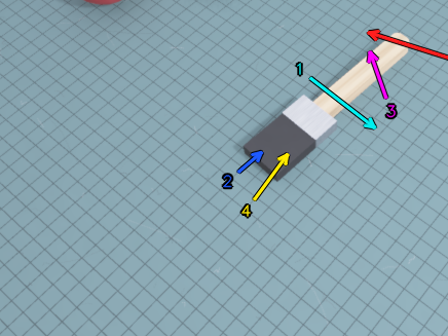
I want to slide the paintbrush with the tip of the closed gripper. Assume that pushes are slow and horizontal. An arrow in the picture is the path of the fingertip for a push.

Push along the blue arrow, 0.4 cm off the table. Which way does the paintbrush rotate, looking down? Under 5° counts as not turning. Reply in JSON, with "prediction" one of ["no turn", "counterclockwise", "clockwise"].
{"prediction": "no turn"}
